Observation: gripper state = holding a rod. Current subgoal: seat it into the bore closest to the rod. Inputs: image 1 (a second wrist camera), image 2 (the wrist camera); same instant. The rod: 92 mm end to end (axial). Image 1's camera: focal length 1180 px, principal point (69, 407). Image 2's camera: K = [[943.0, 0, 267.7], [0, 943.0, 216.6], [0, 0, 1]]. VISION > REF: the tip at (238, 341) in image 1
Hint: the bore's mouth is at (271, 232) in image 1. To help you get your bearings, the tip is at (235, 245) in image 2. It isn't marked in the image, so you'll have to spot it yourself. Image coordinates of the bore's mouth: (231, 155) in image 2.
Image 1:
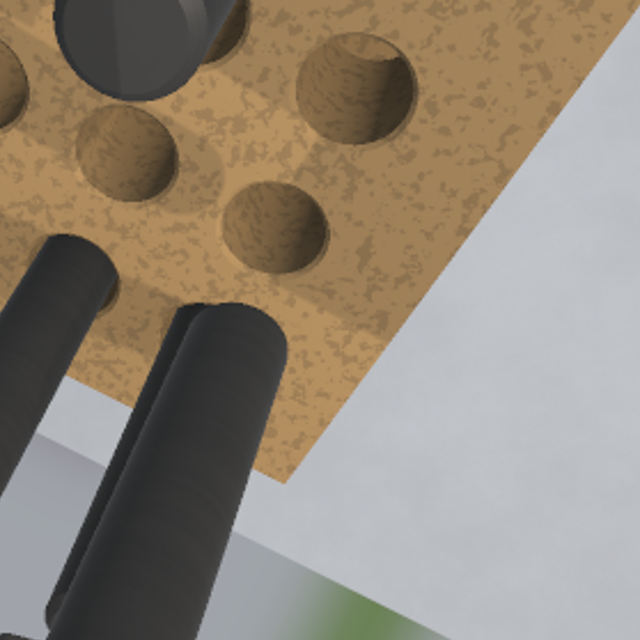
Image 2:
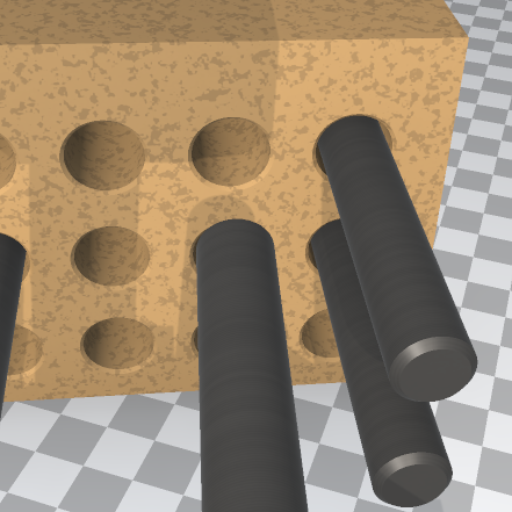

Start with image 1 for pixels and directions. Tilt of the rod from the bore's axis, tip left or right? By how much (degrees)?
1° right
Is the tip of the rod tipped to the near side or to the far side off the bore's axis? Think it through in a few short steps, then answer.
Tip at (238, 341)
30 mm back along its center line: (181, 488)
If it were straight, that would be at (182, 497)
The difference has a component of 8.0 px to the near side
At about 6.42 px/mm, that's 8.0 / 6.42 = 1.2 mm
Its tail end leans asin(1.2 / 30) = 2° that way, so its tip points to the far side
Final answer: far side
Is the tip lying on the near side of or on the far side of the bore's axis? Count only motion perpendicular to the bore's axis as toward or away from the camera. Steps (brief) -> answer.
Image 1: tip at (238, 341), bore at (271, 232)
Image 2: tip at (235, 245), bore at (231, 155)
Let g be the gap along the axis, d the offset away from image 1's camera, and s the offset to the right in image 1
s ≈ 0.8 mm
In image 1 it looks 14.4 mm out along the axis: 0.53 g + 0.85 d = 14.4
In image 2 it looks -1.8 mm across the axis (right is positive): 1.0 d - 0.01 s = -1.8
Solving: g = 30.0 mm, d = -1.8 mm
Final answer: near side
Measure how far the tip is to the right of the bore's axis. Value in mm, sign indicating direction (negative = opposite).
0.8
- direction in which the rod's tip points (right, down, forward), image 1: [0.32, -0.58, 0.75]
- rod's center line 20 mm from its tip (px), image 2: (241, 327)
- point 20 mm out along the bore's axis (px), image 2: (240, 214)
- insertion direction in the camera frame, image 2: [-0.11, -0.58, 0.81]
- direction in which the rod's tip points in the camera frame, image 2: [-0.07, -0.60, 0.80]
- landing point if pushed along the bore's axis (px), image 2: (222, 153)
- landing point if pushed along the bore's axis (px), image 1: (280, 224)
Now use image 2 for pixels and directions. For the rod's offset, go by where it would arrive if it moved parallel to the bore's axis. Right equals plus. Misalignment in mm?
-1.8 mm
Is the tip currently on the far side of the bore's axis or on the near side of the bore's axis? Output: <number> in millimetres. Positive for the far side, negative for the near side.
-0.8
